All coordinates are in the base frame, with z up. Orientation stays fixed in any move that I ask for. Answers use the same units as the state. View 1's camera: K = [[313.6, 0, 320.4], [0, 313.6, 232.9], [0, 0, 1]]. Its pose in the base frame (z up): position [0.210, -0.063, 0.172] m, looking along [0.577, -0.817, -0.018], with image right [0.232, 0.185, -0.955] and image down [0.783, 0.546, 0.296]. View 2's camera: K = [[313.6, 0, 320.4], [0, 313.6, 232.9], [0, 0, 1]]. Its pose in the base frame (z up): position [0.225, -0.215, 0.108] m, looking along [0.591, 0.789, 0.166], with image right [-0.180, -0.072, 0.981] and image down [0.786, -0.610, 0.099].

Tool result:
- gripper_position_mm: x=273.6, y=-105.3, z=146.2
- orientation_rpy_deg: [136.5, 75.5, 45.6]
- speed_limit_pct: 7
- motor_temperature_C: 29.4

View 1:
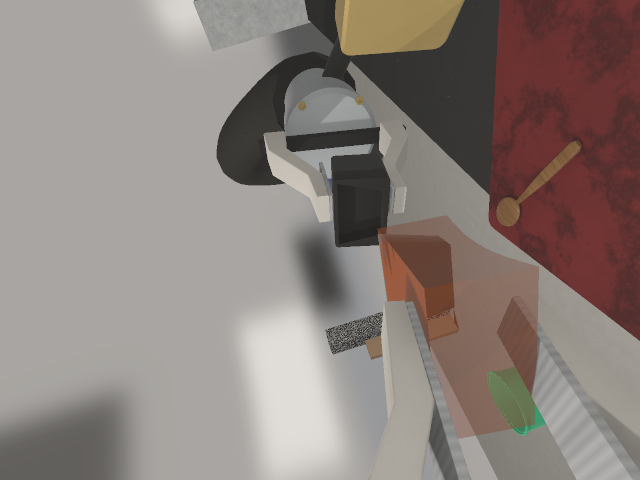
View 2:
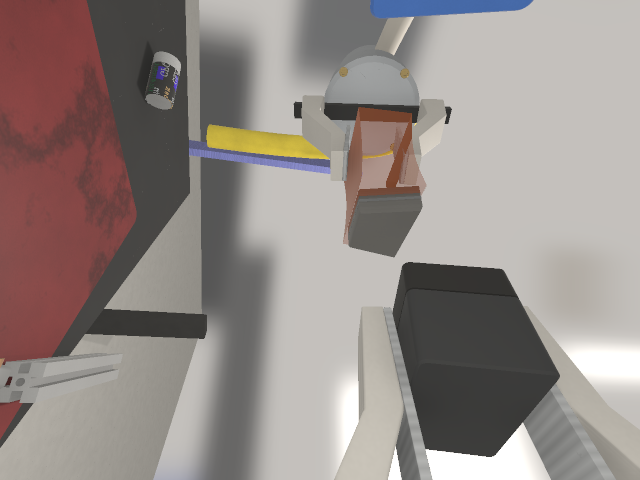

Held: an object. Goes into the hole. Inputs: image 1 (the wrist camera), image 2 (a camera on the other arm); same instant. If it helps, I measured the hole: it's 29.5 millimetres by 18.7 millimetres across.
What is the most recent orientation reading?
[136.5, 75.5, 45.6]
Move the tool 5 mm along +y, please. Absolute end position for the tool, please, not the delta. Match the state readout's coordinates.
x=273.6, y=-100.3, z=146.2
